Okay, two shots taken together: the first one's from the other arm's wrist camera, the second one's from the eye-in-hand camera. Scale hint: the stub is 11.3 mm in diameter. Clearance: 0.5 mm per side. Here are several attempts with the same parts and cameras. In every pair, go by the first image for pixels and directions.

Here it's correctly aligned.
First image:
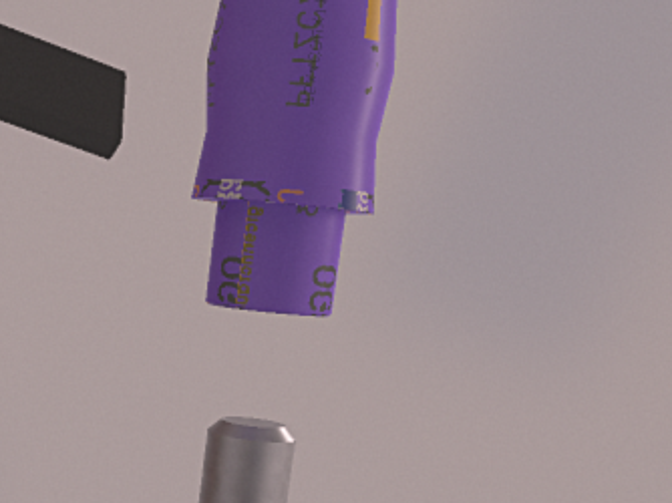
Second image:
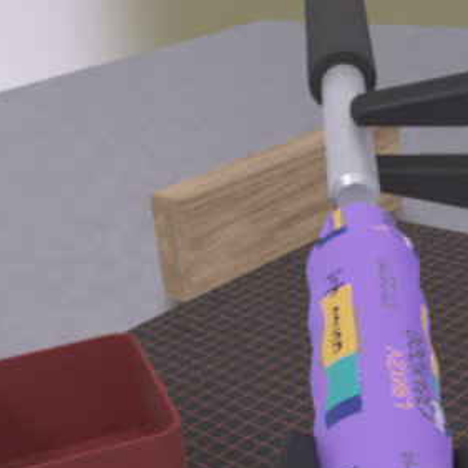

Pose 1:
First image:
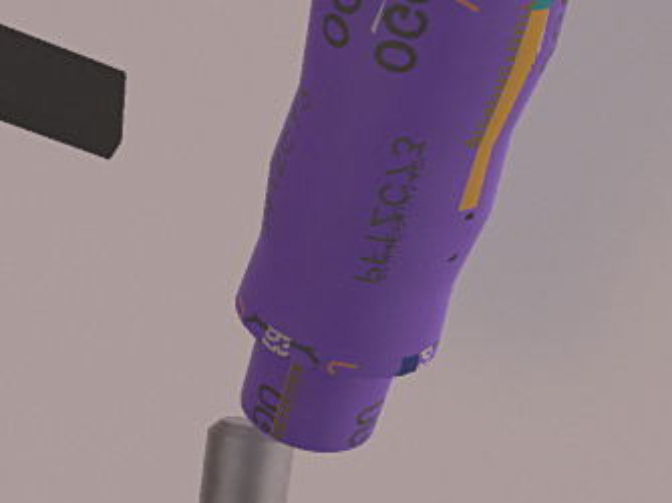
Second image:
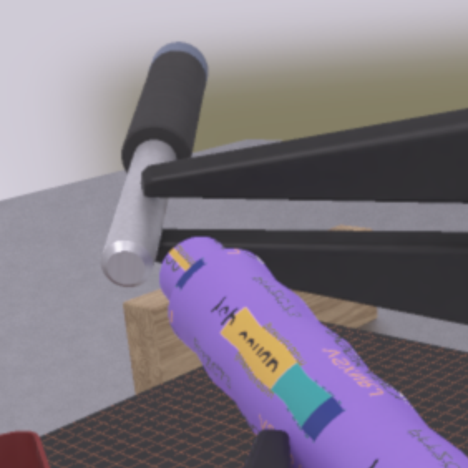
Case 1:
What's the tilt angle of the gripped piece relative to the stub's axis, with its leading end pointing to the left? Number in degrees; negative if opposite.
7

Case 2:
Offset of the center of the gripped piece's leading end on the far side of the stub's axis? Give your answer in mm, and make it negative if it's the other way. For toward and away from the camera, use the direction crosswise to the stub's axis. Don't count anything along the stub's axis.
-13.4
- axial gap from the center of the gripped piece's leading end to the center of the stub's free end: 3.8 mm

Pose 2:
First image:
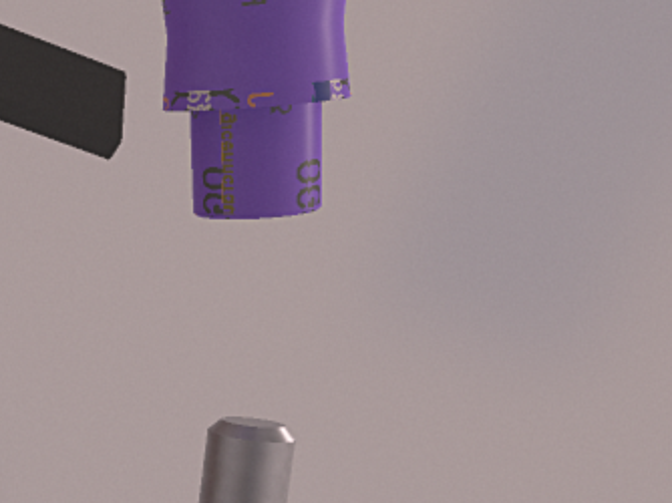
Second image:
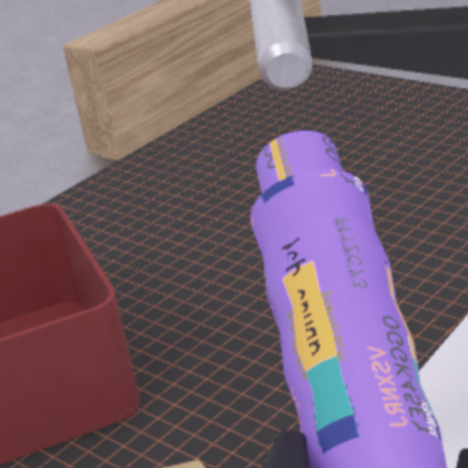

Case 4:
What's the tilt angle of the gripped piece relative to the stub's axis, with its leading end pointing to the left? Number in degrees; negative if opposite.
-8
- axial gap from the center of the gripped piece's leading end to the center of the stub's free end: 26.4 mm

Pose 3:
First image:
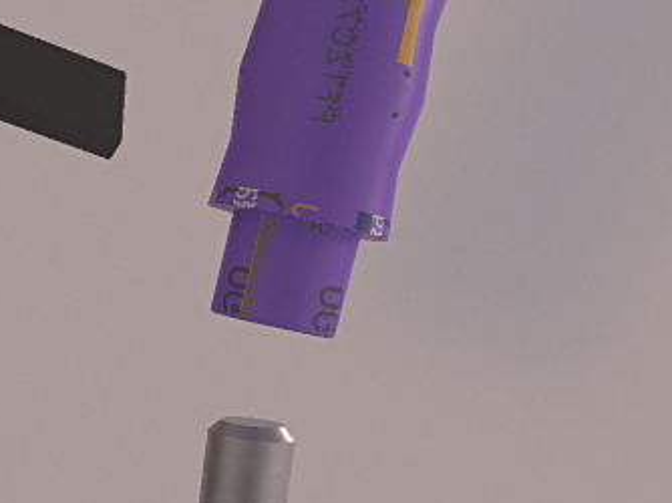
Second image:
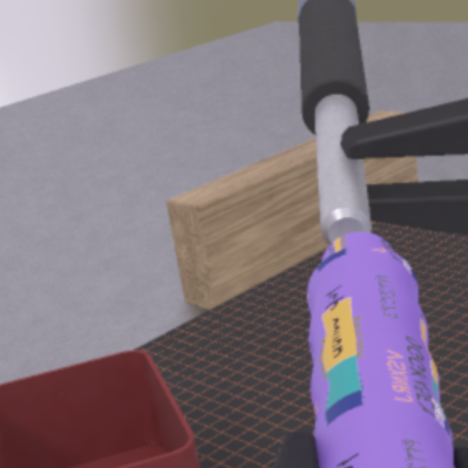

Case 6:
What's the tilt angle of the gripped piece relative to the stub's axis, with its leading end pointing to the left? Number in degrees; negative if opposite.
6

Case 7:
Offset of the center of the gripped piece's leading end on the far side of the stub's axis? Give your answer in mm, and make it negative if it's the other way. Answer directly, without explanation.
-1.8
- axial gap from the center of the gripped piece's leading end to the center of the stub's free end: 12.6 mm

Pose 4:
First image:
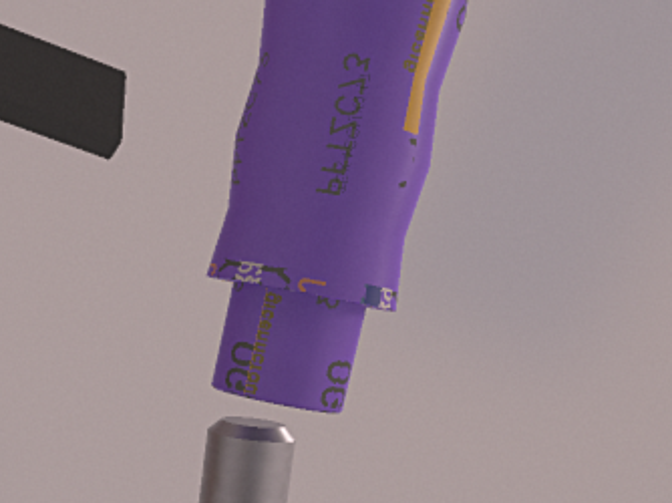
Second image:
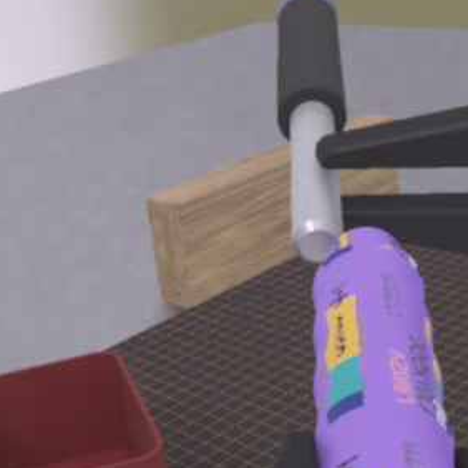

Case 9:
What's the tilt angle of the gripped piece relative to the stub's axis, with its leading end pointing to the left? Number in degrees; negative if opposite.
5

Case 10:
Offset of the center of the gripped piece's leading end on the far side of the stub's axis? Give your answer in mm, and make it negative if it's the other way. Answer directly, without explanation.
-9.6
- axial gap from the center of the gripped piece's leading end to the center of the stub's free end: 4.3 mm

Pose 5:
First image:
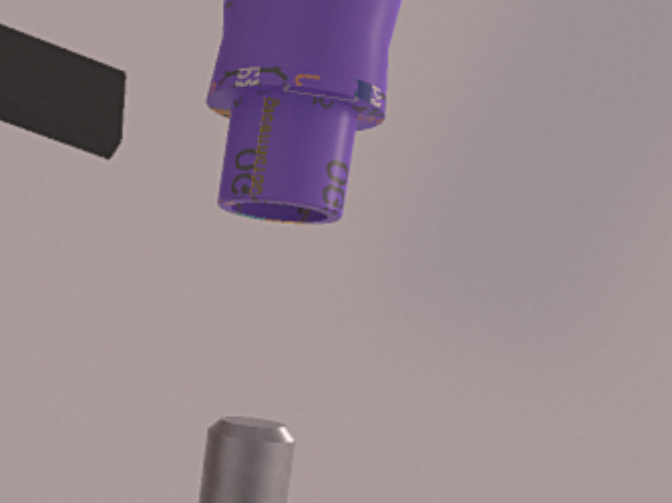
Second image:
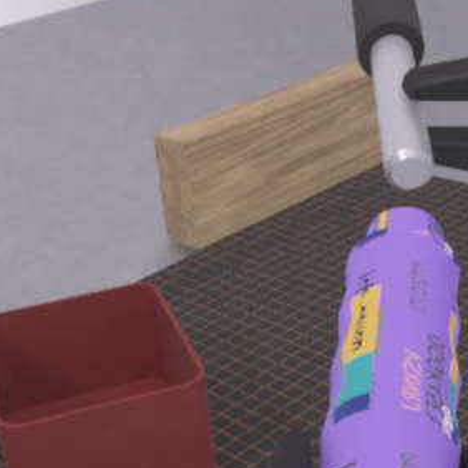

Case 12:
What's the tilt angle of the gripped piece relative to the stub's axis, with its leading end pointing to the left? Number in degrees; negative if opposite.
1

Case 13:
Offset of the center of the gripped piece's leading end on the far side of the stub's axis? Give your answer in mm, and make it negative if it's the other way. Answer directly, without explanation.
3.5
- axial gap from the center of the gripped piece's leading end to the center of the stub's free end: 26.5 mm
